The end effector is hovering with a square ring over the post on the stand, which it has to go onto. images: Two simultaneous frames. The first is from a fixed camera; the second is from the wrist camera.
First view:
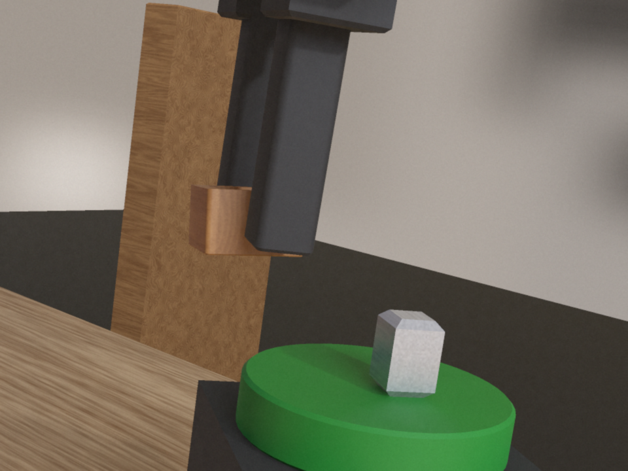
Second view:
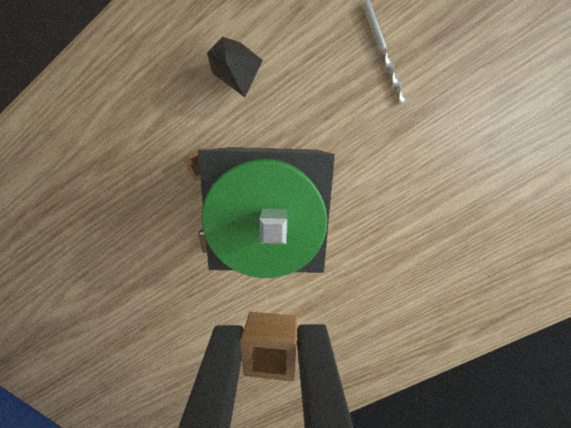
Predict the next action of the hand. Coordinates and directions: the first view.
Tilt the square ring's back end 5 degrees right and 4 degrees to the near side, pivoting on its leading end. Shift the square ring 41 mm right and 15 mm to the far side. Then push it straight on.
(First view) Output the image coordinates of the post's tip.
(412, 315)
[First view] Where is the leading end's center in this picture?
(244, 250)
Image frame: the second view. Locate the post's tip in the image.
(272, 233)
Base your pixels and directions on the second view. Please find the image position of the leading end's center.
(273, 331)
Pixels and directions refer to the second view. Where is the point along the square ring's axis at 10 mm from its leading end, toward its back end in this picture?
(269, 351)
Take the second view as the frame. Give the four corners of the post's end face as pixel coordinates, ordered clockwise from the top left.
(263, 224), (282, 224), (282, 241), (263, 241)
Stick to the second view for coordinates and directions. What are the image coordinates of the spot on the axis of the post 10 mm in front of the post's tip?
(271, 242)
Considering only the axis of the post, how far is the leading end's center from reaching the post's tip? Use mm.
13 mm
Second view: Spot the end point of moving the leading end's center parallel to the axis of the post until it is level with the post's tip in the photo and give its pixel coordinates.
(274, 311)
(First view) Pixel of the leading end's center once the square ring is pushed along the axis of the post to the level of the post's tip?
(237, 304)
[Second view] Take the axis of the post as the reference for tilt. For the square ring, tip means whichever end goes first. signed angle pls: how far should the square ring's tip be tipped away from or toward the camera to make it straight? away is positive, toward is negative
+4°
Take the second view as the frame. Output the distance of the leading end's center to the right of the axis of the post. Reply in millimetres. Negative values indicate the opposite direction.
4
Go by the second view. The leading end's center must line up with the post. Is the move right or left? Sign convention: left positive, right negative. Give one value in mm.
4
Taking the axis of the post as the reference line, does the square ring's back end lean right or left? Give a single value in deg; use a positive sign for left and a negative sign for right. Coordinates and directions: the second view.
5
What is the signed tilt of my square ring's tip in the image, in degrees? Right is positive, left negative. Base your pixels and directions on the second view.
5°
